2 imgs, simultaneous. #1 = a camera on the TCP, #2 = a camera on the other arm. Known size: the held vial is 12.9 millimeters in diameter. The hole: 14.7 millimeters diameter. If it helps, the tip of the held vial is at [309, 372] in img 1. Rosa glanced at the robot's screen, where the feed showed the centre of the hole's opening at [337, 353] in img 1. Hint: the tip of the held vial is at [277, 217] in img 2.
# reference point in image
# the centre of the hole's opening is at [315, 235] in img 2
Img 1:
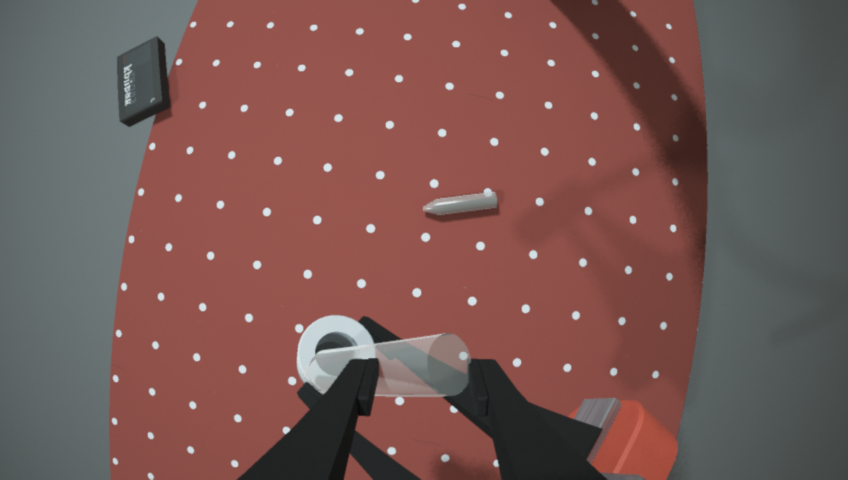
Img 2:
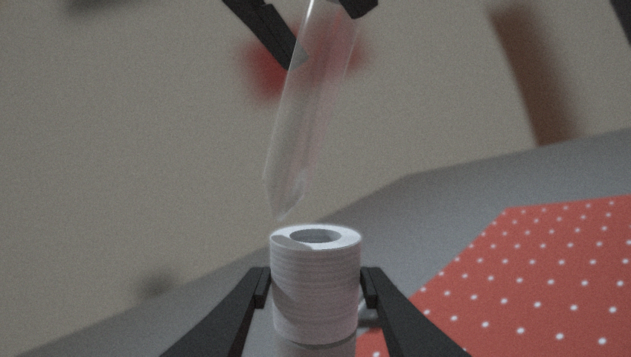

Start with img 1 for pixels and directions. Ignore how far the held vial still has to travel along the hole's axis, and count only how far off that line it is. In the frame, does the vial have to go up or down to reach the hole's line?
It has to go up in the frame.
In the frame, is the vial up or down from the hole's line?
It's down from the line in the frame.
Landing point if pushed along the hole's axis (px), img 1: [308, 373]
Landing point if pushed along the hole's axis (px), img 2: [277, 232]
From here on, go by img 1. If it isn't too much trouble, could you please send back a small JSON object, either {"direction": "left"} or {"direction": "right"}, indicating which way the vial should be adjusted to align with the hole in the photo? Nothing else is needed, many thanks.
{"direction": "right"}
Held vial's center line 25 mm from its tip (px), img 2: [298, 137]
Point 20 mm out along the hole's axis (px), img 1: [344, 346]
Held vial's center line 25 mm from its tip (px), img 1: [354, 371]
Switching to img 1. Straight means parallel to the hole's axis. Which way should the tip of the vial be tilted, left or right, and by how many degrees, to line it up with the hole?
Right, 26 degrees
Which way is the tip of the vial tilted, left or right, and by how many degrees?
Left, 26 degrees
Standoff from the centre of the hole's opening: 4 mm
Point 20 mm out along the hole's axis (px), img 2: [315, 163]
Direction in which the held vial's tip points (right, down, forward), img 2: [-0.27, 0.86, 0.44]
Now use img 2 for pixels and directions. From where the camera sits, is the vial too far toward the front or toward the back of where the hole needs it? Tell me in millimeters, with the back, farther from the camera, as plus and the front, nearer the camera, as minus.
+4 mm
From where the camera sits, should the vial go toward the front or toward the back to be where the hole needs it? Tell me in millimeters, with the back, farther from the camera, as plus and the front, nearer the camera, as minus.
-4 mm
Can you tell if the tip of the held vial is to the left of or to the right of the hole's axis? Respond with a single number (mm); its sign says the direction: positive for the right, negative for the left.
-11
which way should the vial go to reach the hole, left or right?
right
